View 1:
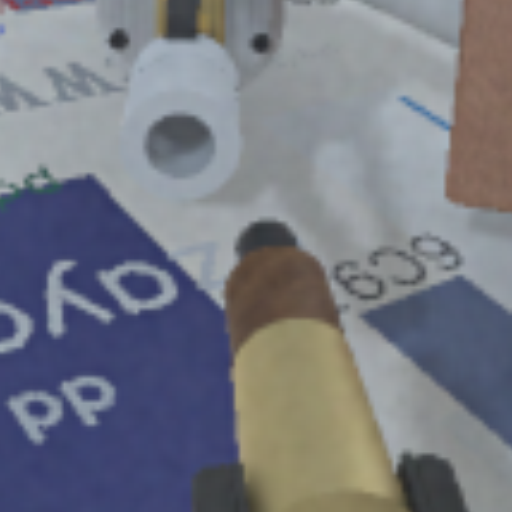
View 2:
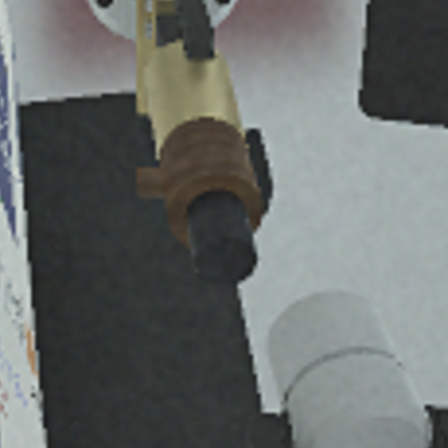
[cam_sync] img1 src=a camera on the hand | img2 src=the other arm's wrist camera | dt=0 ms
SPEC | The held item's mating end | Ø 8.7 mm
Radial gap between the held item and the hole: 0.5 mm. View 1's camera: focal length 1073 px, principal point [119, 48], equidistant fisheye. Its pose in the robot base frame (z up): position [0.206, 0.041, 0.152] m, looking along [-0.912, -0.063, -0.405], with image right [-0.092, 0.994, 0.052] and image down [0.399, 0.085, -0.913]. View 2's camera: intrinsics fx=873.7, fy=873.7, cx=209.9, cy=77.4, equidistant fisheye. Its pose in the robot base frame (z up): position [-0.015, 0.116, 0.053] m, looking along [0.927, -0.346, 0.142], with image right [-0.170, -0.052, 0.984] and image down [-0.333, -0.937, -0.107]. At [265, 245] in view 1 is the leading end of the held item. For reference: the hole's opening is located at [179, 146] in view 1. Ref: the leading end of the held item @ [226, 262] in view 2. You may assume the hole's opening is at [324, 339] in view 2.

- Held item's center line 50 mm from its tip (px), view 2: [191, 96]
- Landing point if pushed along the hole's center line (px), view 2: [228, 272]
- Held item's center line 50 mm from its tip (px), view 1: [321, 498]
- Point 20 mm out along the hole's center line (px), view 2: [295, 263]
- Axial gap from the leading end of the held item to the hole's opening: 2 mm

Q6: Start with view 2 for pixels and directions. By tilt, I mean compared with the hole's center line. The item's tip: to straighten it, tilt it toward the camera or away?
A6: Toward, by 4°.
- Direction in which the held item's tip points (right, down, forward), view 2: [0.11, 0.42, -0.90]
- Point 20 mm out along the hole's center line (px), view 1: [174, 219]

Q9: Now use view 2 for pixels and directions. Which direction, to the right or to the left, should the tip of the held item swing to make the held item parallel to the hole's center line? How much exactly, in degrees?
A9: Right, 1°

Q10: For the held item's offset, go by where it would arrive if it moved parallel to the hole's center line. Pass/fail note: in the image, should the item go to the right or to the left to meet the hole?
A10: To the right

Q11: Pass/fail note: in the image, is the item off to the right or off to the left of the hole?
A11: Off to the left

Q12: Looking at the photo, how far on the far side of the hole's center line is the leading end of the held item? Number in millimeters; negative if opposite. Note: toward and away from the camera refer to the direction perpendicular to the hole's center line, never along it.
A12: -16

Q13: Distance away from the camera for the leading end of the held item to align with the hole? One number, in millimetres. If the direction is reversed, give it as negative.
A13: +16
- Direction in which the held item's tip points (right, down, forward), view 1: [0.00, -0.35, 0.94]
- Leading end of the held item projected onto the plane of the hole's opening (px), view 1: [265, 236]

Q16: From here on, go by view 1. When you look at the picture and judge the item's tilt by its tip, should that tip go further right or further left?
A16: The tip should go further right.

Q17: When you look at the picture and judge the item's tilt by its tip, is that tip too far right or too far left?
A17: The tip is too far left.

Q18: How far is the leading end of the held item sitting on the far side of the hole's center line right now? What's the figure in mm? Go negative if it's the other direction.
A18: +14
